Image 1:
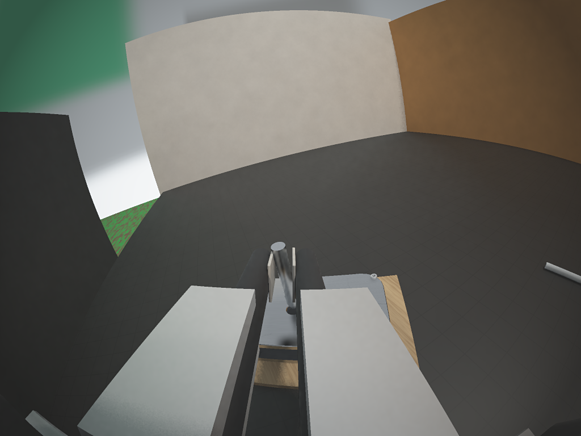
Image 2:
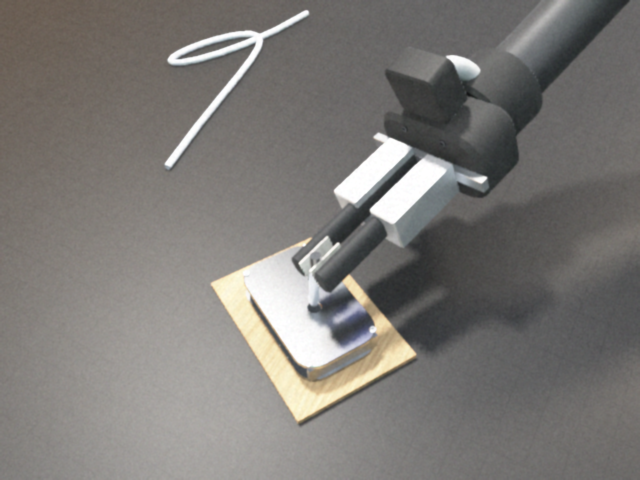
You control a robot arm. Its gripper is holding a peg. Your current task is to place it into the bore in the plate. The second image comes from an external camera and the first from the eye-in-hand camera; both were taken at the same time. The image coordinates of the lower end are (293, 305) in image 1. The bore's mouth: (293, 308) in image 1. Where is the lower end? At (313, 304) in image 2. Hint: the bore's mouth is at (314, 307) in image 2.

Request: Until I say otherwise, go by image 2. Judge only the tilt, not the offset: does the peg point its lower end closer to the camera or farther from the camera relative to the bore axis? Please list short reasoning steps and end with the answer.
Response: If it were straight, the peg would be seen about 37° from end-on
It's seen about 41° from end-on
Its top leans 41 - 37 = 4° farther from the camera, so its lower end points closer to the camera
Answer: closer
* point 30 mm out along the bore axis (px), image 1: (283, 271)
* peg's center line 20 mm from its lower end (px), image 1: (287, 283)
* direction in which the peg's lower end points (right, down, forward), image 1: [0.17, 0.86, 0.47]
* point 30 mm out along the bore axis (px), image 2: (312, 279)
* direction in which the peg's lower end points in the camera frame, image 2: [-0.03, 0.73, 0.68]
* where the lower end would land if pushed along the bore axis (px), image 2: (314, 306)
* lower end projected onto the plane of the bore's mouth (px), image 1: (294, 308)
